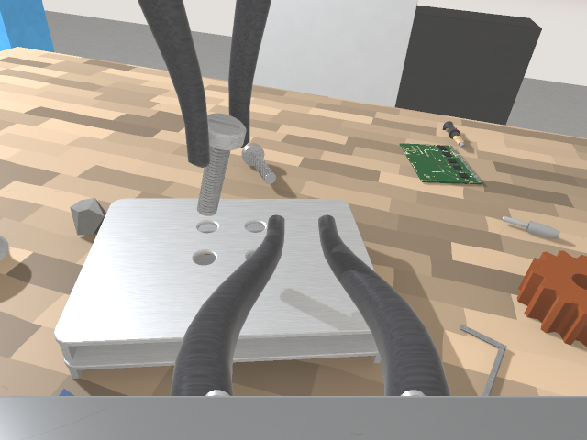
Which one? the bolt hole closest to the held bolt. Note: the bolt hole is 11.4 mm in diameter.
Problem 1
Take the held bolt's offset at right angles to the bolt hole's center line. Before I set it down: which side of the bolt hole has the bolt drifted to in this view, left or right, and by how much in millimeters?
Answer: Right, 2.5 millimeters
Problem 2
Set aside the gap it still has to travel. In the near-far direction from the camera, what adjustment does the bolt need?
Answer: Move it nearer the camera.
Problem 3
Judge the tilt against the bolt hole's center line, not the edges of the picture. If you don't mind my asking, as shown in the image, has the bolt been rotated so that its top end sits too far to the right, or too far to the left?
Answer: Its top end sits 11° too far to the right.
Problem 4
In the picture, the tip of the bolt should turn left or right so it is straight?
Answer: right
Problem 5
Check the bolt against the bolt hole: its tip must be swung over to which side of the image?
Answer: Right
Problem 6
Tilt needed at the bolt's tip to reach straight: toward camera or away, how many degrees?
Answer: Toward, 8°
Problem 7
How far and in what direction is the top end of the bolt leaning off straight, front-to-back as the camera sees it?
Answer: 8° toward the camera
